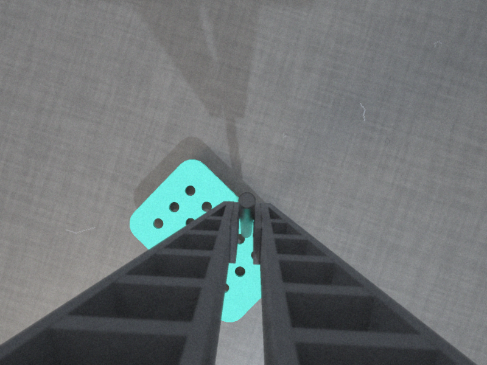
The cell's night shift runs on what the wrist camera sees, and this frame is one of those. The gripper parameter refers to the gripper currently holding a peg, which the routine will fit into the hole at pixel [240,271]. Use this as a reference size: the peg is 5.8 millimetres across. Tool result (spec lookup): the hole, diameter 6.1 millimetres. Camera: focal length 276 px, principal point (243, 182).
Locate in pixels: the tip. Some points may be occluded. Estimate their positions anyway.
(246, 232)
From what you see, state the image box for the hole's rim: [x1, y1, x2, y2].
[234, 266, 245, 277]
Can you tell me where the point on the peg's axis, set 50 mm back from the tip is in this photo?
(246, 209)
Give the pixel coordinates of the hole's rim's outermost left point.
(234, 271)
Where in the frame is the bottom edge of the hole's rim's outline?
(240, 277)
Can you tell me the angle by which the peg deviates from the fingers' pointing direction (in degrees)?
35°
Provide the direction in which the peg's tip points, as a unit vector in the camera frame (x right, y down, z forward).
[0.01, 0.34, 0.94]
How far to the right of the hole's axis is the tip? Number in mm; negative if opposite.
3.7
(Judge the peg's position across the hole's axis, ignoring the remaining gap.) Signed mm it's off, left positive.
-3.7 mm
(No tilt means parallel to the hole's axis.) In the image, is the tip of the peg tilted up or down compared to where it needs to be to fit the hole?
down
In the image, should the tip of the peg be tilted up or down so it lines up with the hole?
up
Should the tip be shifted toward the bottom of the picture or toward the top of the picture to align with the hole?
Down
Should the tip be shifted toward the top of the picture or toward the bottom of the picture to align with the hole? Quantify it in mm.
Down, 24.1 mm
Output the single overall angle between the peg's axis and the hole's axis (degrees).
21°
